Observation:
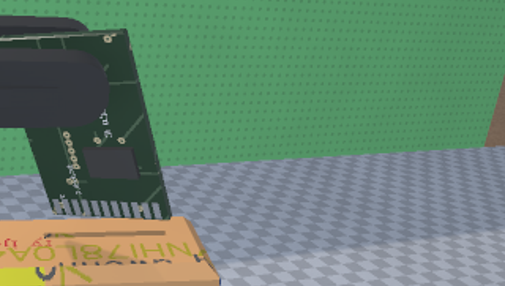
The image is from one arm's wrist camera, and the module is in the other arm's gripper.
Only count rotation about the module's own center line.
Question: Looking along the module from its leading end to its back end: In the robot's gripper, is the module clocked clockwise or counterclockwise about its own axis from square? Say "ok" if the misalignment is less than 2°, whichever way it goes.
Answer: counterclockwise

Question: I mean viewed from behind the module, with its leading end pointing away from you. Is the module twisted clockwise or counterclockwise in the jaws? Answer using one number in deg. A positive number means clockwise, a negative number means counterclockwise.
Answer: +30
